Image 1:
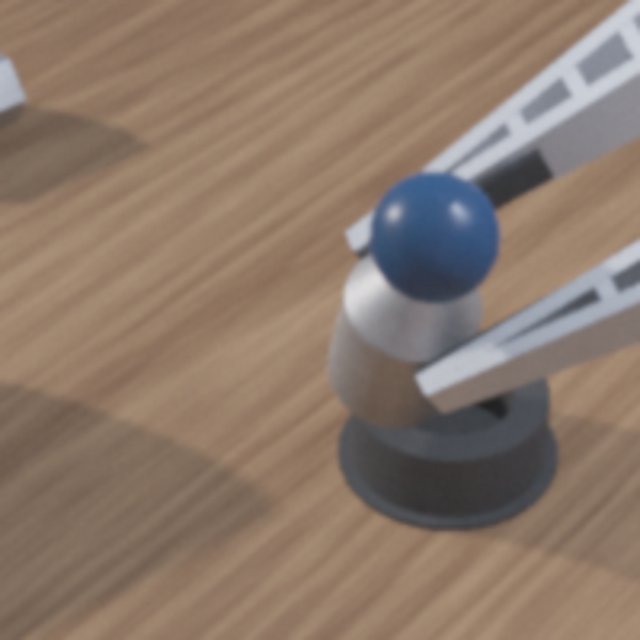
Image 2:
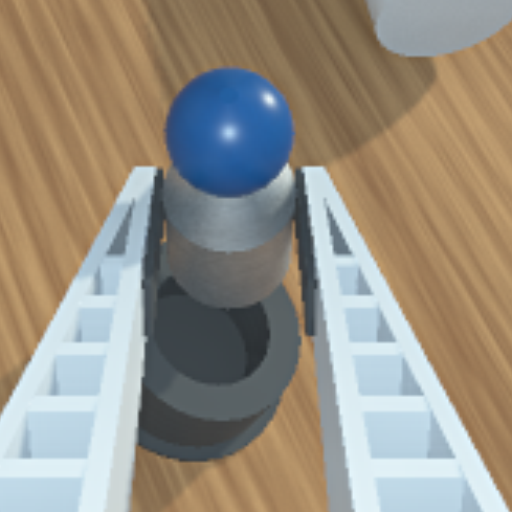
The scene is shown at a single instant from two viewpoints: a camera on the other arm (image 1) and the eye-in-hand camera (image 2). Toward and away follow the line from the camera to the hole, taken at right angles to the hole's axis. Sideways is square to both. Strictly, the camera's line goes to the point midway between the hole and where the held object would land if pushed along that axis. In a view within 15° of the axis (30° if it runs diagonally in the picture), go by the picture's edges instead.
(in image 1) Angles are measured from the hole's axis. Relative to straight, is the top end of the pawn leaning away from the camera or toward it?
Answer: It leans 17 degrees toward the camera.
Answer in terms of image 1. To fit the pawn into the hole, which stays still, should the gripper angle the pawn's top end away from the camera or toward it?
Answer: Angle the top end 17 degrees away from the camera.
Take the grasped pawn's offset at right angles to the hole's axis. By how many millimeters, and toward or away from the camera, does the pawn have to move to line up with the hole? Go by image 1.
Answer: 3 mm away from the camera.
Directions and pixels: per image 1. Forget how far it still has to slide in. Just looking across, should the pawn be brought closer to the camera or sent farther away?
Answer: farther away
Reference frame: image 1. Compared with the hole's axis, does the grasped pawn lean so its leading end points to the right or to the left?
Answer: left
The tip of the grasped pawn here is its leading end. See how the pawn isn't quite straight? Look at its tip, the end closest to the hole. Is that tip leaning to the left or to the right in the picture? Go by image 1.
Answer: Left
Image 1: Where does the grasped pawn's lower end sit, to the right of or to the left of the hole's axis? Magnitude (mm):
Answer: 9 mm left
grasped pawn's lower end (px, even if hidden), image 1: [392, 373]
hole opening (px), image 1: [450, 391]
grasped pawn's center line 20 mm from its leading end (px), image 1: [415, 298]
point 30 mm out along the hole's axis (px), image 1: [456, 230]
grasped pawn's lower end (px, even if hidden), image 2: [229, 252]
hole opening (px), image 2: [210, 323]
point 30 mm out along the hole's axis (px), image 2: [281, 234]
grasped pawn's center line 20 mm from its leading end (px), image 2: [229, 187]
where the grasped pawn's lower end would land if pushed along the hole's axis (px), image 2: [216, 270]
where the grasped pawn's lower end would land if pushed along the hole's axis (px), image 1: [391, 405]
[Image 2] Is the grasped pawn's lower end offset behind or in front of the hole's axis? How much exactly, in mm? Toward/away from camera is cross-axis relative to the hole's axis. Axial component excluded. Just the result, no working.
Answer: 8 mm behind
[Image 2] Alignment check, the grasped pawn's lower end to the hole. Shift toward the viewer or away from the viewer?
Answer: toward
